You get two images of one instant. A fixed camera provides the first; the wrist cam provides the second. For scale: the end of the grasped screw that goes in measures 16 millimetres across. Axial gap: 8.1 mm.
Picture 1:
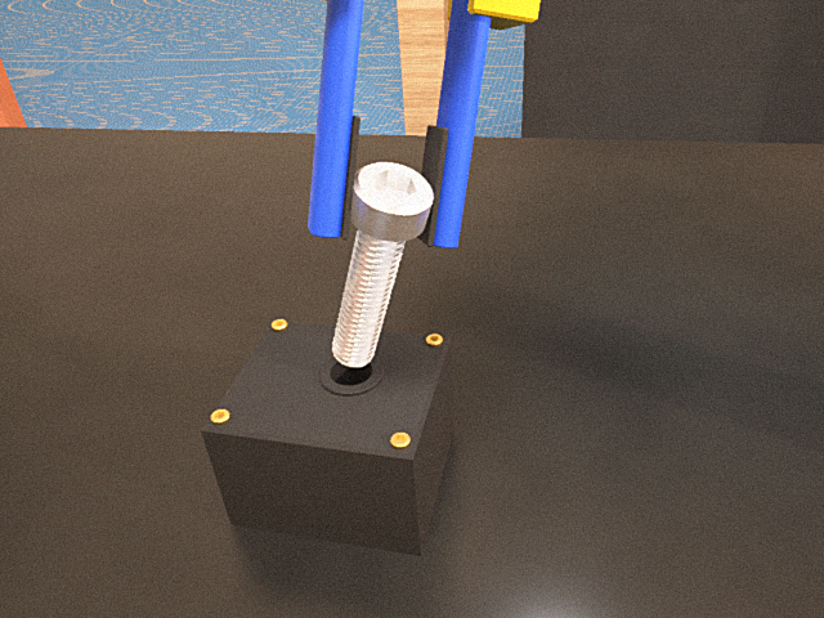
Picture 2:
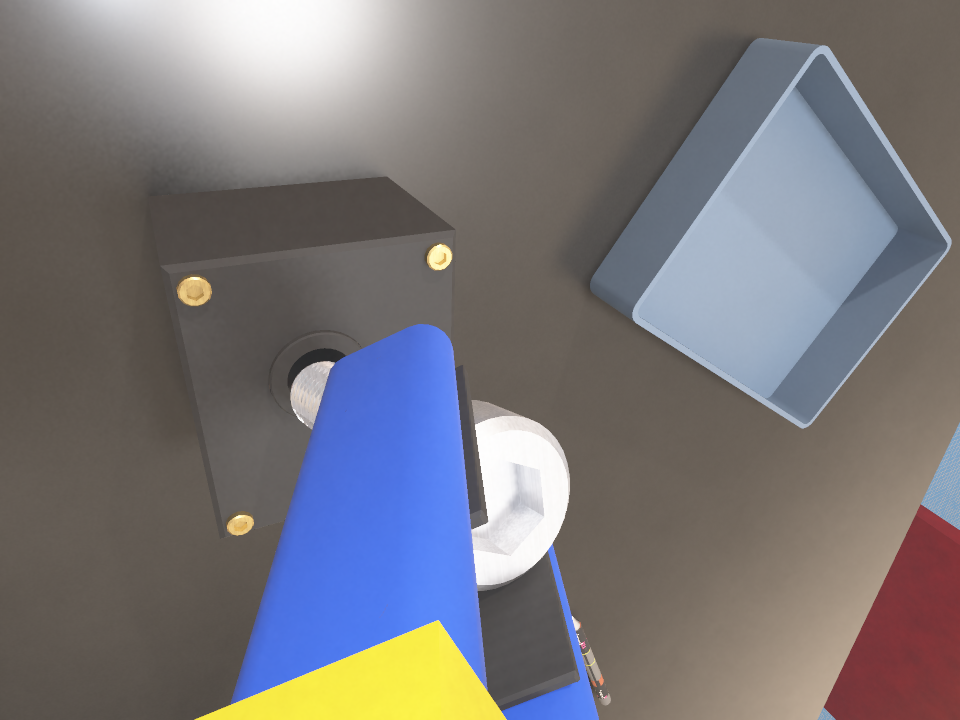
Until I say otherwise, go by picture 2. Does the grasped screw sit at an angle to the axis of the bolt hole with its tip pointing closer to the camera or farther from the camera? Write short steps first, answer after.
Tip at [322, 393]
50 mm back along its center line: [415, 452]
If it were straight, that would be at [394, 538]
The difference has a component of 54.0 px closer to the camera
At about 4.12 px/mm, that's 54.0 / 4.12 = 13.1 mm
Its rear end leans asin(13.1 / 50) = 15° that way, so its tip points farther from the camera
Answer: Farther

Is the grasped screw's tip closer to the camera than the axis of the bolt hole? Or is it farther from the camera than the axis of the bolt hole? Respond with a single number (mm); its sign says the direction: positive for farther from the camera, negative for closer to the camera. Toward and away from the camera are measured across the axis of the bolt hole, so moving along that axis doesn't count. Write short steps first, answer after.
Picture 2: tip at [322, 393], bolt hole at [321, 377]
Picture 1: tip at [352, 352], bolt hole at [351, 371]
Let g be the gap along the axis, d the offset away from picture 2's camera, and s the offset to the right in picture 2
s ≈ -1.4 mm
In picture 2 it looks 3.4 mm out along the axis: 0.55 g + 0.84 d + 0.01 s = 3.4
In picture 1 it looks 7.1 mm out along the axis: 0.77 g + 0.06 d - 0.63 s = 7.1
Solving: g = 8.2 mm, d = -1.3 mm
Answer: -1.3

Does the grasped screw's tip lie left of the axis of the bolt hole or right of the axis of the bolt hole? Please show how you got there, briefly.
Tip at [322, 393], bolt hole at [321, 377]
Gap along the axis ≈ 8.1 mm
Pushed straight in, it lands at [313, 376]
Its miss has a component of 6.0 px left
Scale that way ≈ 4.21 px/mm
Offset = 6.0 / 4.21 = 1.4 mm
Answer: Left
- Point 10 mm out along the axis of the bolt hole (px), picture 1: [348, 350]
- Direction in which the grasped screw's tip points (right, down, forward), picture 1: [-0.22, 0.69, 0.69]
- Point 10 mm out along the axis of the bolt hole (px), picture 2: [332, 398]
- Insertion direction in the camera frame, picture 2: [-0.44, -0.47, 0.77]
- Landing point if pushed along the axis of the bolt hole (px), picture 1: [354, 368]

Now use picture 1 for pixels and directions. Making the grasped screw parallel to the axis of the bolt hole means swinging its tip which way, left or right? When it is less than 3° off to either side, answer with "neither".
Right

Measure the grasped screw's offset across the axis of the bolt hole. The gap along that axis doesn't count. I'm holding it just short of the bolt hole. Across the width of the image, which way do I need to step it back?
To the left.

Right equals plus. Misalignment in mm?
1.4 mm
